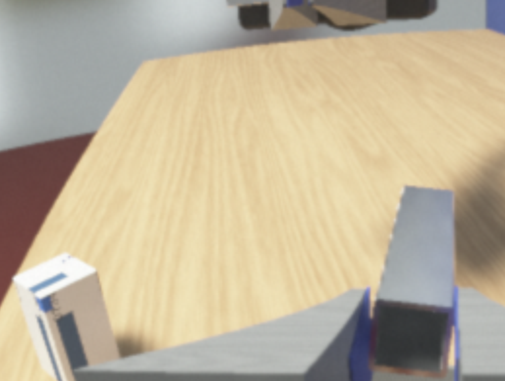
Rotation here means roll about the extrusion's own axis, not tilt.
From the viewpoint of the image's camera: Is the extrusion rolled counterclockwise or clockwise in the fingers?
Clockwise

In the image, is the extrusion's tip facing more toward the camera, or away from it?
Away
